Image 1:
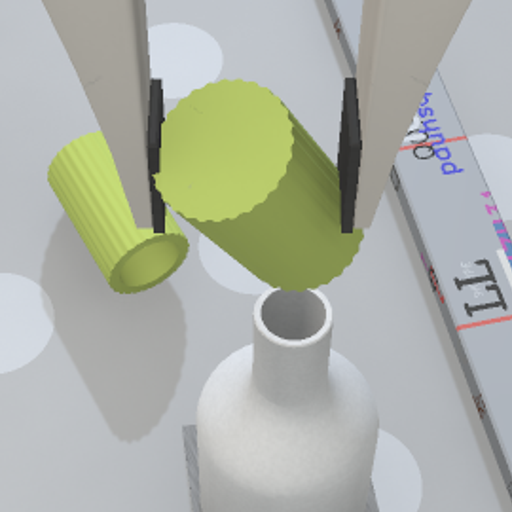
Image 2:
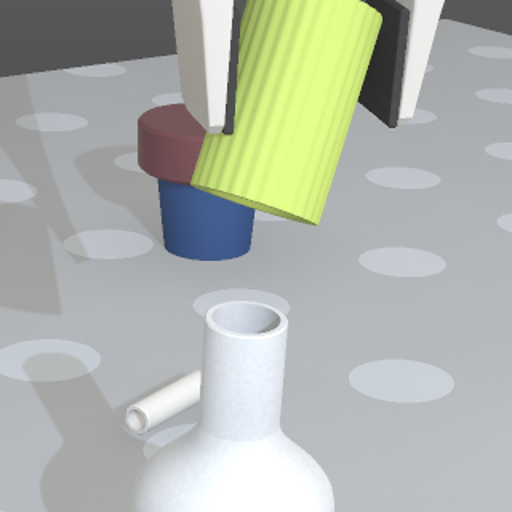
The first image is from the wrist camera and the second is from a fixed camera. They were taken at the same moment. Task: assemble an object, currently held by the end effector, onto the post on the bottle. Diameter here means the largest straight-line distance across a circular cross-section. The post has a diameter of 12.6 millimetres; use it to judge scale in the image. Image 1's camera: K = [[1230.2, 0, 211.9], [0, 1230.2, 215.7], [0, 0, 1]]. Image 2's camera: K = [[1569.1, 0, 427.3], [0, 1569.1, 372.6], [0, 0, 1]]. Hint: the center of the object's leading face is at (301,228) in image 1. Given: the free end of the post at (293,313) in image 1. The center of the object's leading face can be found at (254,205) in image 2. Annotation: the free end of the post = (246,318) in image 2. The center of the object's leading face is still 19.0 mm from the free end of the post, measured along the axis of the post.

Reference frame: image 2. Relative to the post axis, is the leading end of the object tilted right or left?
Left
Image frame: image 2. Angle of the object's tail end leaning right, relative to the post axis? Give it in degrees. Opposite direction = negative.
13
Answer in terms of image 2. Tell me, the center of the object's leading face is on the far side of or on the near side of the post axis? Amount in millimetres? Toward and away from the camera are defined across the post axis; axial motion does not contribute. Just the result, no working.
1.7 mm to the near side
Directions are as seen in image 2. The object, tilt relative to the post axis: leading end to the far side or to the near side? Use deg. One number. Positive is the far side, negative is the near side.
-26
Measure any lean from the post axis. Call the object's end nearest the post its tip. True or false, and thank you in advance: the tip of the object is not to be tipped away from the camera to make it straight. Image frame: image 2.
False
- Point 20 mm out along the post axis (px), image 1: (298,232)
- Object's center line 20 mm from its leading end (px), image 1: (252,180)
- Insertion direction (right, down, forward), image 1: [0.02, 0.64, 0.77]
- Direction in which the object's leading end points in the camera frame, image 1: [0.39, 0.33, 0.86]
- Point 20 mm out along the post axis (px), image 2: (255,194)
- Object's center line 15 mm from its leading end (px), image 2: (285,105)
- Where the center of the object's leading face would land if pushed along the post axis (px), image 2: (246,323)
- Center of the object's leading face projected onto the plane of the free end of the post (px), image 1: (296,304)
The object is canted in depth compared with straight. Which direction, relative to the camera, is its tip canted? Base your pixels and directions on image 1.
Away from the camera
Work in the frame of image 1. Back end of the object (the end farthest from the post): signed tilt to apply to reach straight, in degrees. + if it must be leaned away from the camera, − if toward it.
21°
